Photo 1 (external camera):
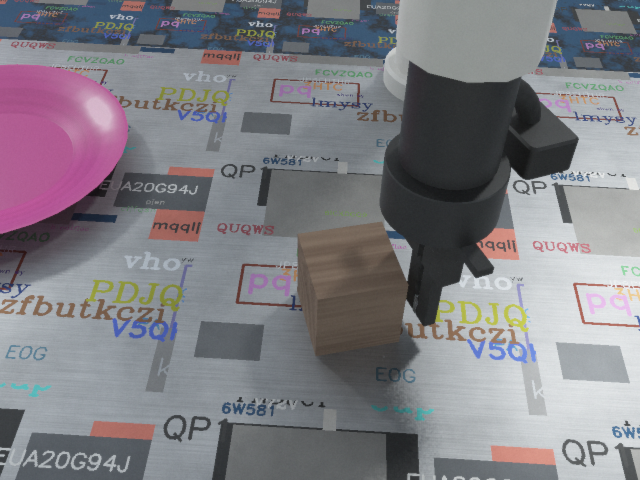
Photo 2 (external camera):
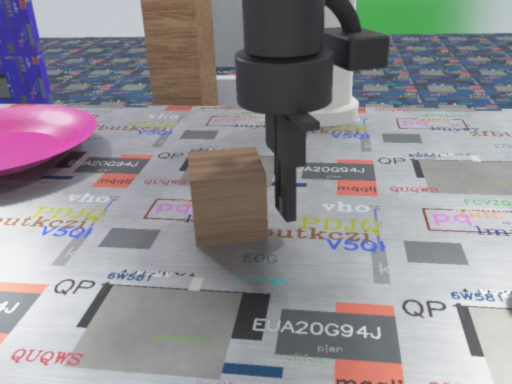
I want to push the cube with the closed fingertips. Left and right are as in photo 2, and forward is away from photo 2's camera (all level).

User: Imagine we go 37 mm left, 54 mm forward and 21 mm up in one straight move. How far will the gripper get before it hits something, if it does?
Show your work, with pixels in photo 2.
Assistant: Path of the gripper's tip: (285, 214) to (240, 165)
Height above the table: 15 mm to 36 mm
After 18 mm, a finger hits the cube at (257, 151).
Answer: About 18 mm
